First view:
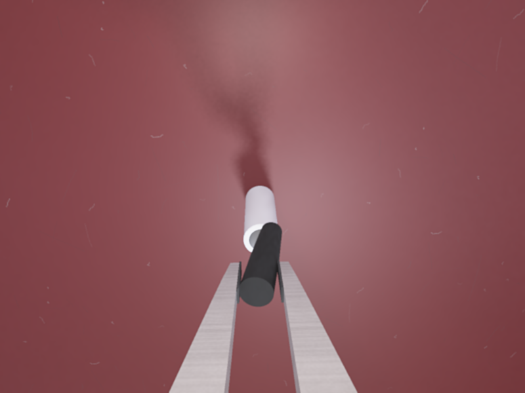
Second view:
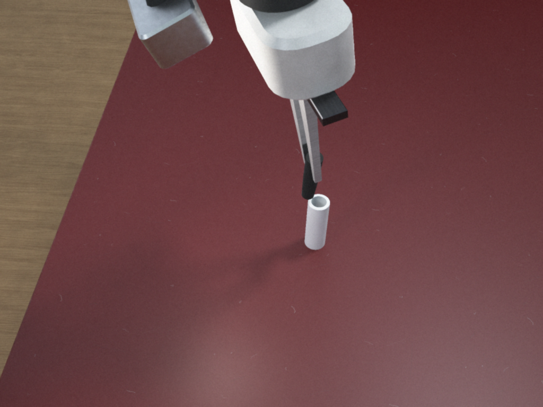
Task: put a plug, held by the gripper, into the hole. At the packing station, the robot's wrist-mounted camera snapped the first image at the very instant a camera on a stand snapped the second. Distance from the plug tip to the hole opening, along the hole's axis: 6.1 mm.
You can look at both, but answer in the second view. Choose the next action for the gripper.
Tilt the plug's back end 3° left and 8° away from the camera, pivoting on its tip. Move the plug 9.1 mm right and 0.9 mm toward the camera. Then guide it straight in.
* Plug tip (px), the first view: [271, 231]
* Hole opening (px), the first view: [261, 240]
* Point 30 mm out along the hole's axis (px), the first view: [262, 276]
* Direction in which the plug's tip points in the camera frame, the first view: [0.14, -0.38, 0.91]
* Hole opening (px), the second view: [319, 201]
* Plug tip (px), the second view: [307, 194]
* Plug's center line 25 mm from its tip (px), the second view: [311, 175]
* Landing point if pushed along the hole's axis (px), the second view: [307, 199]
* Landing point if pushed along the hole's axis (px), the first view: [270, 225]
